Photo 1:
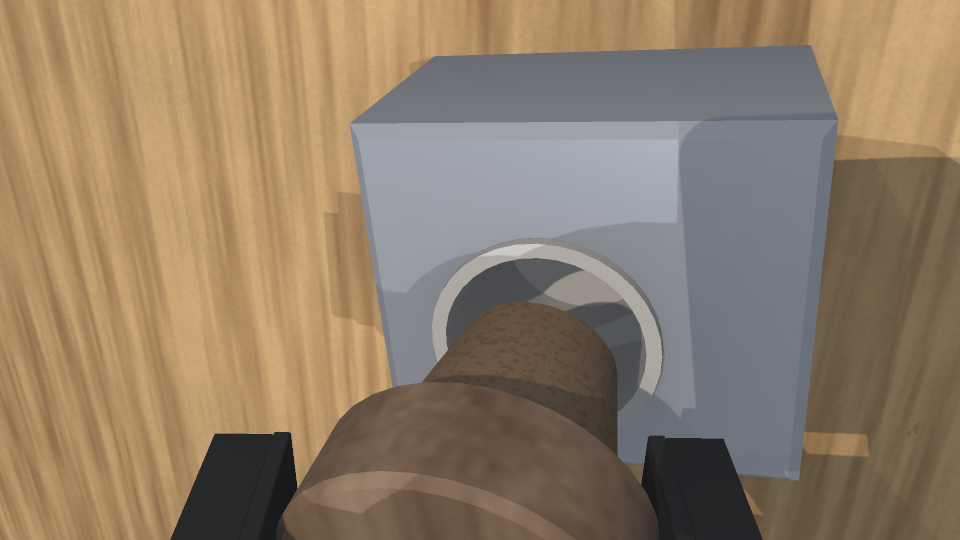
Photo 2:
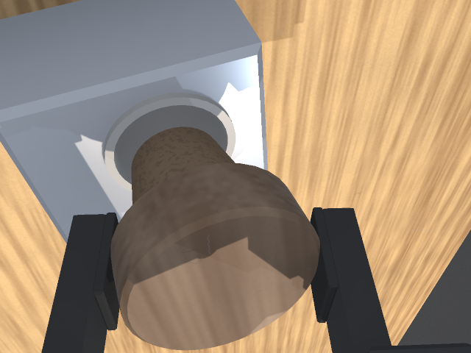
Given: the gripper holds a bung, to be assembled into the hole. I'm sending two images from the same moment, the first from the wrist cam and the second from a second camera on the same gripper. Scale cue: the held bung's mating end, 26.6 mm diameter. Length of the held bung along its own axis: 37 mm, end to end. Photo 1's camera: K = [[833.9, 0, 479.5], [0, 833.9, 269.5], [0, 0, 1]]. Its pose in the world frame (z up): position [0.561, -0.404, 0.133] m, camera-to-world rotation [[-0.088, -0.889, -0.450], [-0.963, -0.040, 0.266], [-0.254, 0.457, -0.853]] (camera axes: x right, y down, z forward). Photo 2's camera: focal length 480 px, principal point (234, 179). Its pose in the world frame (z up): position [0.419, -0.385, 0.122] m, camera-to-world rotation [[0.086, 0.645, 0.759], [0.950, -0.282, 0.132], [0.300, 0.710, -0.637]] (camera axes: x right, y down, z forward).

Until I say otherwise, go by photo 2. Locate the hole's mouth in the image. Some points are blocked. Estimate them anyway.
(172, 151)

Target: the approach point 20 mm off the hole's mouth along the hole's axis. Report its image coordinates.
(193, 215)

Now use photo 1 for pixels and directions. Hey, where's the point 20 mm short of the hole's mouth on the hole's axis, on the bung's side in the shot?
(510, 442)

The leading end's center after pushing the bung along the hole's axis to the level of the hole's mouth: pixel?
(543, 348)

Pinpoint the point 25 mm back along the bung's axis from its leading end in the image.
(482, 519)

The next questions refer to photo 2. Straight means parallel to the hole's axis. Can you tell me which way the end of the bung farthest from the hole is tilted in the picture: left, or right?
Right

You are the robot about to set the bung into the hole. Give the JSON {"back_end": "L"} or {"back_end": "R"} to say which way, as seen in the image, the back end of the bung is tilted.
{"back_end": "R"}

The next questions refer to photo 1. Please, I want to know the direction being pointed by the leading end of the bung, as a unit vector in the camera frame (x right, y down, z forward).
[0.28, -0.55, 0.78]

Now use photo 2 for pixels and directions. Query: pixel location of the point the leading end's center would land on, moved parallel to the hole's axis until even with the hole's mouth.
(172, 151)

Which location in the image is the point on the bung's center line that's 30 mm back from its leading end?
(216, 261)

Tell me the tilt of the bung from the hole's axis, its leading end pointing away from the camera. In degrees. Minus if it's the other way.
+7

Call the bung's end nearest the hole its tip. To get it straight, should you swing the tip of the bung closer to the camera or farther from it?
closer

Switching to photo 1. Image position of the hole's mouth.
(543, 348)

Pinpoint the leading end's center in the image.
(536, 367)

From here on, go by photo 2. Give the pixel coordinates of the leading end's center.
(177, 165)
